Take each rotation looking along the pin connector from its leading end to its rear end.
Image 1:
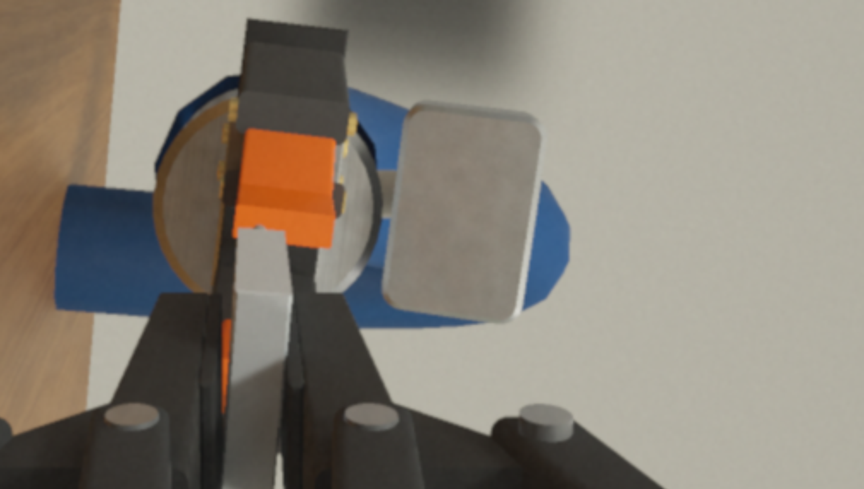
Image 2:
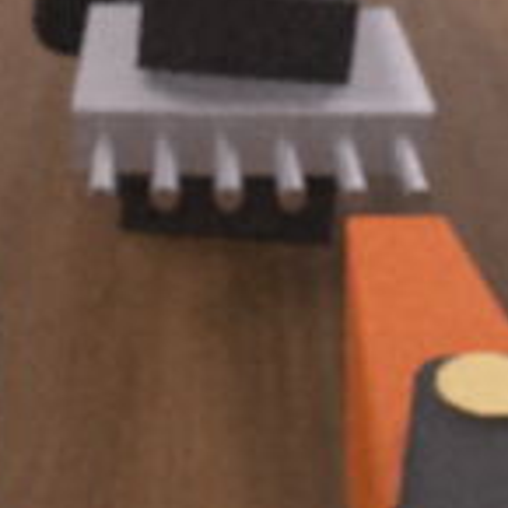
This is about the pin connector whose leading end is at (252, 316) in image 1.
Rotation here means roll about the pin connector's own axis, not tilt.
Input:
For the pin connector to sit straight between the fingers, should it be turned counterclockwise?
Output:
no
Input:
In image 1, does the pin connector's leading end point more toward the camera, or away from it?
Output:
away
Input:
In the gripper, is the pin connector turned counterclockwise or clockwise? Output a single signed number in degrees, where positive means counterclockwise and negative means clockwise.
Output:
+4
